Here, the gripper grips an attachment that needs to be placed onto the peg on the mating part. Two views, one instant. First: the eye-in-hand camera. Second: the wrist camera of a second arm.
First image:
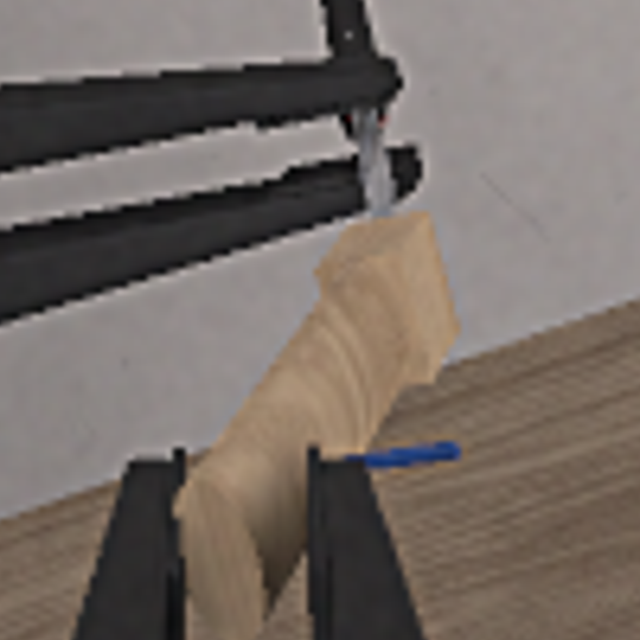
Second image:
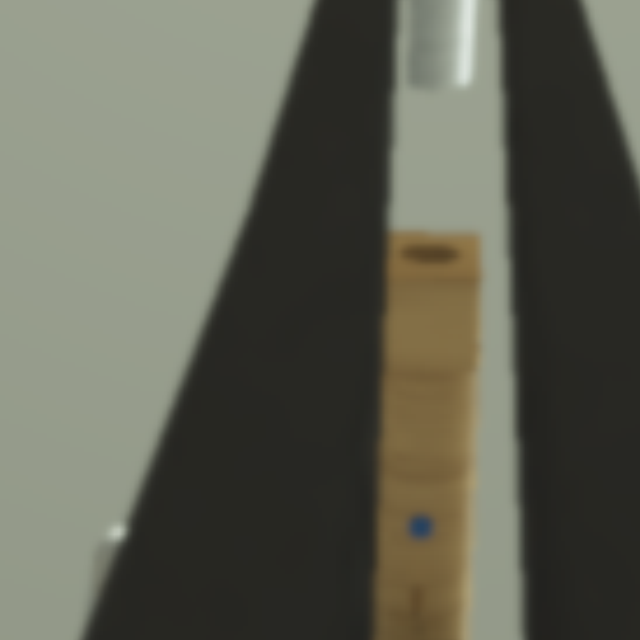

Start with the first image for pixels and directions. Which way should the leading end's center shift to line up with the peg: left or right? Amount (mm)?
0.6 mm left

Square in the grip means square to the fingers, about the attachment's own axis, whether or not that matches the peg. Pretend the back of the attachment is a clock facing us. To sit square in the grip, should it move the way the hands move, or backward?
It should move the way the hands move, 15°.

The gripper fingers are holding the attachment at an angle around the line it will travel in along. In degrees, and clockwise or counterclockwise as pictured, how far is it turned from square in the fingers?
15 degrees, counterclockwise

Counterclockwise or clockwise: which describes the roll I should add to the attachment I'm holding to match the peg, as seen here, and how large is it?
Clockwise, 11°.

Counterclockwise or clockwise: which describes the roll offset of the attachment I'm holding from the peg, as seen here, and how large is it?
Counterclockwise, 11°.

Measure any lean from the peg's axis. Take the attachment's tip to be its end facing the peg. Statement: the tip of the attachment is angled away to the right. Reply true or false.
true

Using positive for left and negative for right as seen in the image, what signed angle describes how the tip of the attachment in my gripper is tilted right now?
-17°

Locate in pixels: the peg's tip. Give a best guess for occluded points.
[380, 195]

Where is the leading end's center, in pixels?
[404, 277]

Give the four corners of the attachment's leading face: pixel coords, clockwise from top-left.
[346, 222], [429, 208], [462, 332], [379, 345]

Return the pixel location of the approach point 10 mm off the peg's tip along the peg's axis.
[386, 226]

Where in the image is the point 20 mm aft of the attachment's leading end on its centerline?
[341, 373]

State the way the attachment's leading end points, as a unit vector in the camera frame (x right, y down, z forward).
[0.28, -0.18, 0.94]

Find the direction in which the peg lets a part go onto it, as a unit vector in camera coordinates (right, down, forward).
[0.00, -0.13, 0.99]

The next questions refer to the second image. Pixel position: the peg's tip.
[438, 78]

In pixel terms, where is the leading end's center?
[429, 253]

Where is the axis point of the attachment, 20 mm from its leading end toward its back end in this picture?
[424, 428]

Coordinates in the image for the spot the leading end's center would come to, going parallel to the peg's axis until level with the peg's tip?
[438, 73]

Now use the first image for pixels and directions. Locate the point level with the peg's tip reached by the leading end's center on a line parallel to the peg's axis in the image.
[386, 194]
